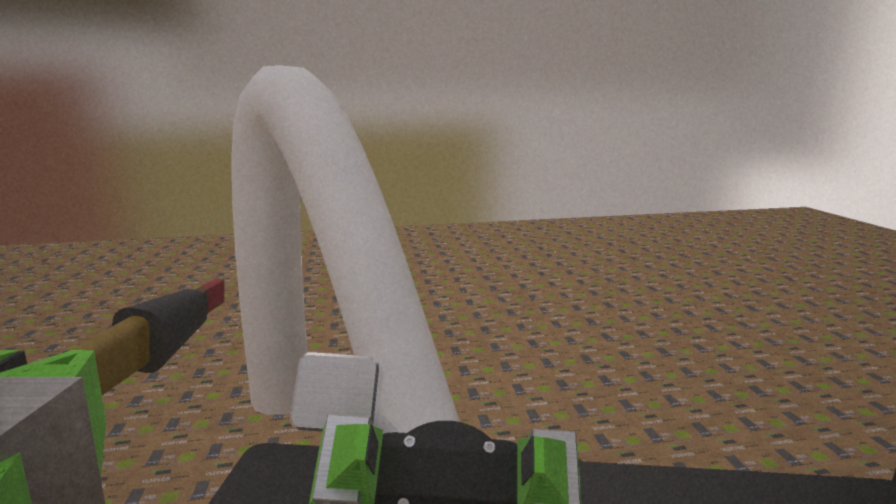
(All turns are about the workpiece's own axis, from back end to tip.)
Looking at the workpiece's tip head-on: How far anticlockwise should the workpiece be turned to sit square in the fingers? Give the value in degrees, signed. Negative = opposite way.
-7
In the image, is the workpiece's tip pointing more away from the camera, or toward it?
away
